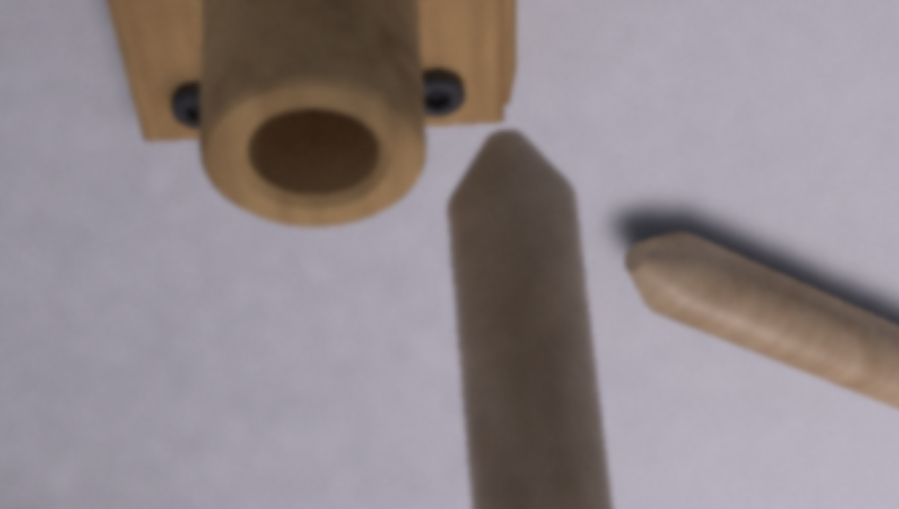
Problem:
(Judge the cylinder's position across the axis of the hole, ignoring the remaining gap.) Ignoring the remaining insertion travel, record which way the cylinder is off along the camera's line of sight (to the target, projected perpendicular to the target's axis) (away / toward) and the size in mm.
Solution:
Toward, 2 mm
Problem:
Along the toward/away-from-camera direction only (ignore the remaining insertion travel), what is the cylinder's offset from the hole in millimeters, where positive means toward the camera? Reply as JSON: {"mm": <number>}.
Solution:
{"mm": 2}
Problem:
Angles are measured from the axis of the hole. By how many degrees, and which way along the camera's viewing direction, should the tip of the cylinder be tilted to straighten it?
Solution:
2° away from the camera
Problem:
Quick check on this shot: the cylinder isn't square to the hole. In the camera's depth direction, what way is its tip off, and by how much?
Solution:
Toward the camera, 2°
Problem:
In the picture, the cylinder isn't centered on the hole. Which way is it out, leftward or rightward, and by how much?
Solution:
Rightward, 12 mm
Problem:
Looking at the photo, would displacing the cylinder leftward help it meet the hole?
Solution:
Yes
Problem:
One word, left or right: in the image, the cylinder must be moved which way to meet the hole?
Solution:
left
